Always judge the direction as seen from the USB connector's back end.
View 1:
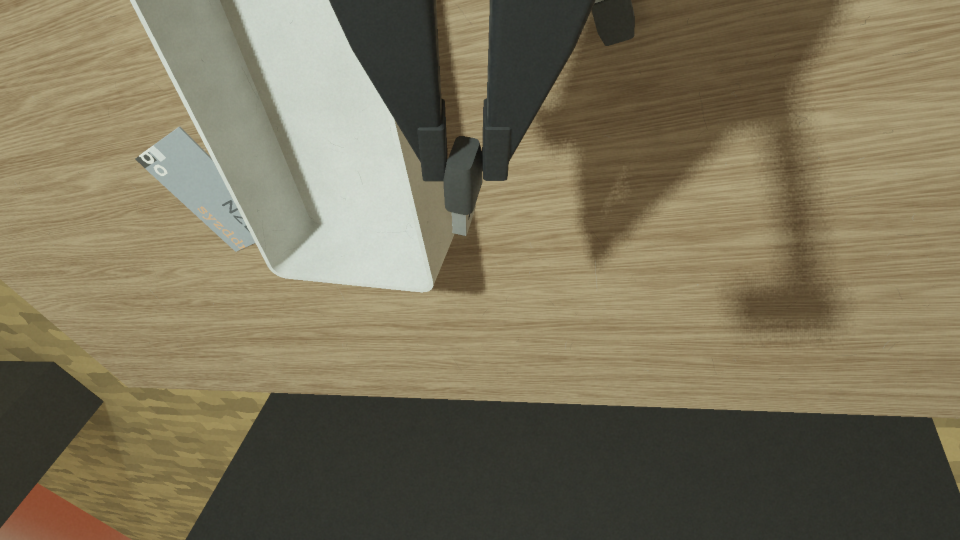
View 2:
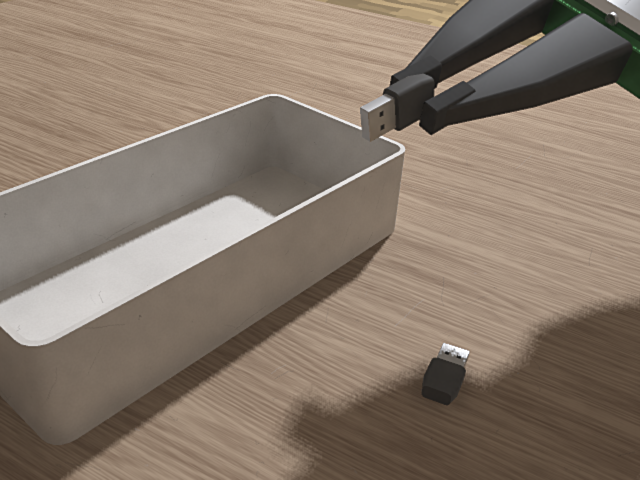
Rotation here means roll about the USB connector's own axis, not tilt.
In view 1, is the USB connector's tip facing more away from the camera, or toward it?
Away
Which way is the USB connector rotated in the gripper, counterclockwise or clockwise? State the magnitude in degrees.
15° clockwise
